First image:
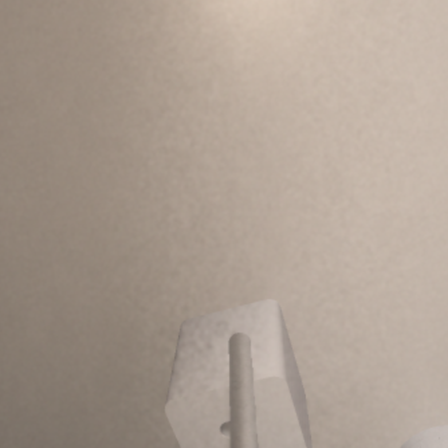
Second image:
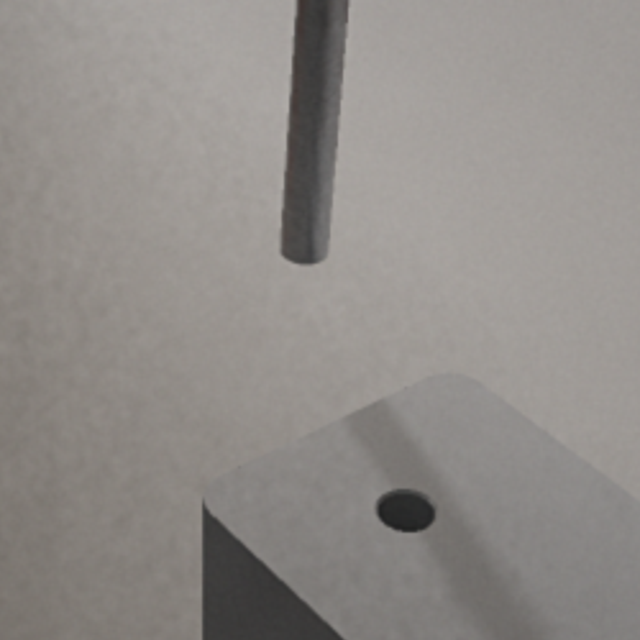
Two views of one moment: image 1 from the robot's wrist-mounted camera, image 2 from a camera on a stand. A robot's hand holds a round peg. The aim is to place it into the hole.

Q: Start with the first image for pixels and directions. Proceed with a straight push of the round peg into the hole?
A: Not yet. Move the round peg 2 mm to the left and 38 mm further from the camera. Then push it straight in.
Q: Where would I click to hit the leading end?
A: [239, 342]
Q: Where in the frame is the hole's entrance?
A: [230, 430]
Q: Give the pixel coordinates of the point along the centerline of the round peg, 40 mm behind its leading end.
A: [243, 437]
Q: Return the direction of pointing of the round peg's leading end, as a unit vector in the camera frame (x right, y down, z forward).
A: [-0.03, -0.52, 0.85]
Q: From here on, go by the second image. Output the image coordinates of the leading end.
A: [303, 251]
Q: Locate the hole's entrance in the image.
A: [406, 510]
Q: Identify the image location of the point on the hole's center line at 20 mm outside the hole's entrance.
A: [418, 362]
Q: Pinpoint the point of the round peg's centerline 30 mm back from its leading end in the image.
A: [320, 28]
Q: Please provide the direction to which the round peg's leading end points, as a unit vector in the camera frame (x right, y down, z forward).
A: [-0.03, 0.85, 0.53]
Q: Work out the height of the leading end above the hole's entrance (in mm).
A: 9 mm
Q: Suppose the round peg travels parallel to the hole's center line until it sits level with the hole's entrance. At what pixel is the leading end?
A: [301, 310]
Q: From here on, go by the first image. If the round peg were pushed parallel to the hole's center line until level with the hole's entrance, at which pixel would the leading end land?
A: [240, 326]
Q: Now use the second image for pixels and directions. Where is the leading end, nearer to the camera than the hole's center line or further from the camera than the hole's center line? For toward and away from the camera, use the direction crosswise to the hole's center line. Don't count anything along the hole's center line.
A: Further
